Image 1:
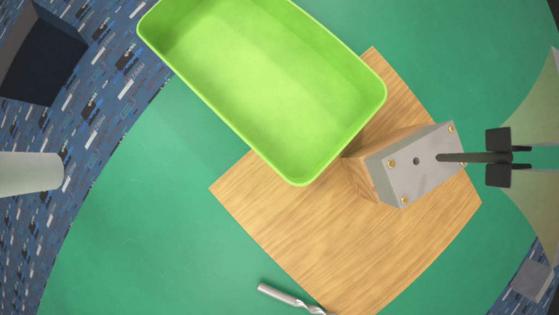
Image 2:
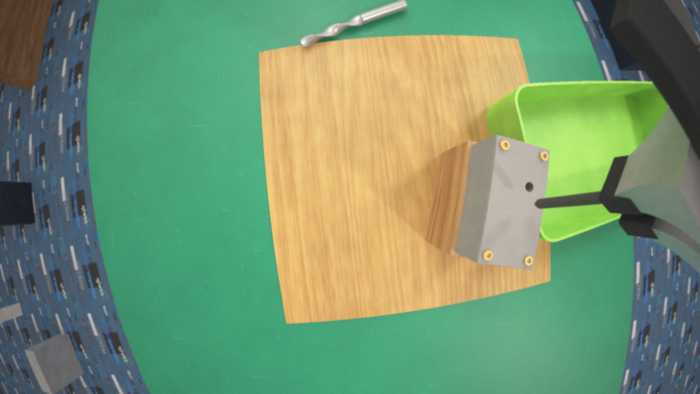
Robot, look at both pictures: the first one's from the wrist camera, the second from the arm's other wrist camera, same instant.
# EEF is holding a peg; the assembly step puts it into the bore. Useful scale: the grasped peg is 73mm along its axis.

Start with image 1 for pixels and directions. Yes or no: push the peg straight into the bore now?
No. Tilt the peg's back end 5° away from the viewer, pivoting on its tip. Shift the peg 2.8 mm toward the bottom of the picture and 10.2 mm toward the viewer. Then slide it straight in.
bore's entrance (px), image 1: (416, 161)
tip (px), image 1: (436, 157)
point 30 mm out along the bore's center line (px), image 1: (439, 161)
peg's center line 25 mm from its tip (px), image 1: (456, 157)
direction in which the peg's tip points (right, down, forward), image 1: [0.09, 0.00, 1.00]
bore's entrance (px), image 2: (529, 187)
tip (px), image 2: (536, 204)
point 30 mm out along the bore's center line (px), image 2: (559, 185)
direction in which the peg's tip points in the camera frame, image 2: [-0.05, 0.07, 1.00]
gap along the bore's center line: 13.1 mm
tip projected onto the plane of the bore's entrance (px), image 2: (524, 203)
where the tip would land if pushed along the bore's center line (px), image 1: (427, 157)
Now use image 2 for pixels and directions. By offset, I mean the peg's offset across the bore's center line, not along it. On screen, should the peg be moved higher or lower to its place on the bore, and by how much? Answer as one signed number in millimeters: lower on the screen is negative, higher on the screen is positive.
+9.9 mm
